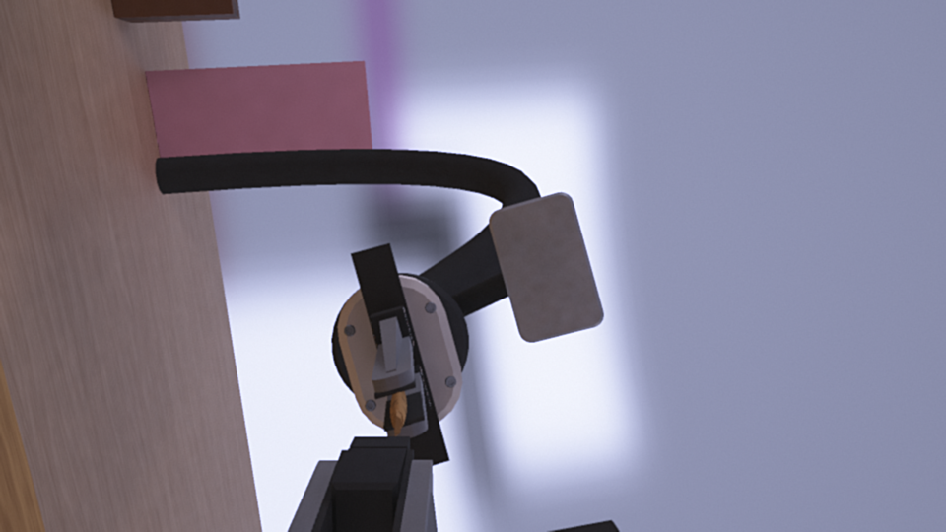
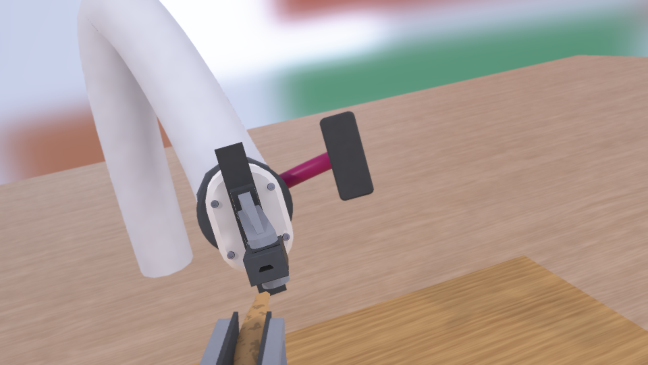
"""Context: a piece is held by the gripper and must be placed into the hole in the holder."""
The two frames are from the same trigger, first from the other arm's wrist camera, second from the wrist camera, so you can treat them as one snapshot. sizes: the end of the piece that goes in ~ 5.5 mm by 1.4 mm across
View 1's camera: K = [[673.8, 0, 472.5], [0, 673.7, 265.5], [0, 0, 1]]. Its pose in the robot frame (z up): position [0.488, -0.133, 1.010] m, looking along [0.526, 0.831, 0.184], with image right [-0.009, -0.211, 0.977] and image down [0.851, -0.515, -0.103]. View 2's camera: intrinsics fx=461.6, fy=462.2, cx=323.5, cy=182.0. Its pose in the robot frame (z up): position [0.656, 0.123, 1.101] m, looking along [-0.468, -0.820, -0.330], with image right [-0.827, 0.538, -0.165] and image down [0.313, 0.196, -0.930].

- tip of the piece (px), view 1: (398, 426)
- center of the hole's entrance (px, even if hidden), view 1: (382, 471)
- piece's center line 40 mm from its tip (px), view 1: (398, 394)
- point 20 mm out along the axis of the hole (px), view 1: (393, 438)
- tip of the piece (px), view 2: (262, 294)
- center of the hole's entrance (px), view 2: (265, 268)
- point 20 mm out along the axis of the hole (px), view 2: (263, 285)
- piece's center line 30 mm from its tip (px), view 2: (249, 348)
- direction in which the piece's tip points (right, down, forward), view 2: [-0.02, -0.25, 0.97]
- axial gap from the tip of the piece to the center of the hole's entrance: 28.7 mm
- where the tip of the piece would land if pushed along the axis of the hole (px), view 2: (265, 268)
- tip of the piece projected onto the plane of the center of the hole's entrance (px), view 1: (383, 471)
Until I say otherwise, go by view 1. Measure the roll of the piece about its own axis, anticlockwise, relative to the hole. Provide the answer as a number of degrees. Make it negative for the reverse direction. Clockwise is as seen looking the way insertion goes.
4
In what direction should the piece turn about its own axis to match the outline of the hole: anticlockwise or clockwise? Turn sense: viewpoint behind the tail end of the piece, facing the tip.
clockwise
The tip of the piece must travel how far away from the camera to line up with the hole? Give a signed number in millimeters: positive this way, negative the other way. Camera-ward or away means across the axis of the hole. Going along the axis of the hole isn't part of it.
0.0
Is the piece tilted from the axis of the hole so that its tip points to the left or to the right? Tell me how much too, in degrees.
right, 4 degrees
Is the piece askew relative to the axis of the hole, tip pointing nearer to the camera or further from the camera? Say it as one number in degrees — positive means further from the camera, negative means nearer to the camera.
-7
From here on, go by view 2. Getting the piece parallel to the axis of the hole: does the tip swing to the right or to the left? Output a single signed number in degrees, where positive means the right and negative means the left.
-2
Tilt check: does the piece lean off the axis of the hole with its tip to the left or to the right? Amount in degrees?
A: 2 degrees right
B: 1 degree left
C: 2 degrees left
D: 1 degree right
A
